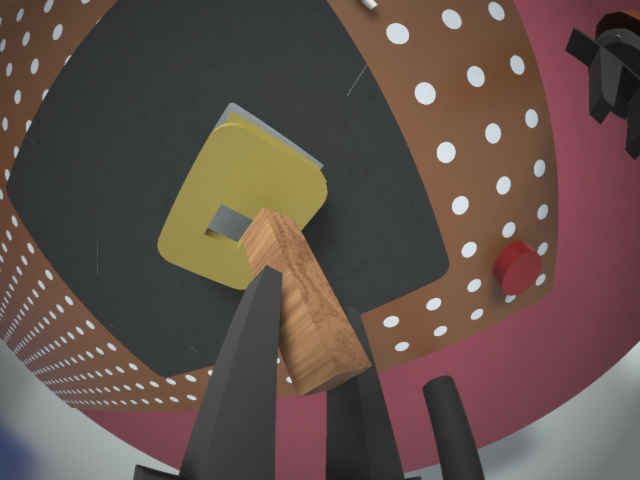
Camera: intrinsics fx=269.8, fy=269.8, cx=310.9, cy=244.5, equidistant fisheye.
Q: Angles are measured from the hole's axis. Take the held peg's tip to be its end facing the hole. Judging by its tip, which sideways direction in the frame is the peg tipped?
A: Left
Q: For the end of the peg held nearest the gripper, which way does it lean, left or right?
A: right
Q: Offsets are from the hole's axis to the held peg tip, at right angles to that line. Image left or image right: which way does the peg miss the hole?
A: Image right
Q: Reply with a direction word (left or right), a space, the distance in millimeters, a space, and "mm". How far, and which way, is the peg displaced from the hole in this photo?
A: right 20.1 mm
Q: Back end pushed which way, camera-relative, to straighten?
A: Toward the camera.
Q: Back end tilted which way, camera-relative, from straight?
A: Away from the camera.
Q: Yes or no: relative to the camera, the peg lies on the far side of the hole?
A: No
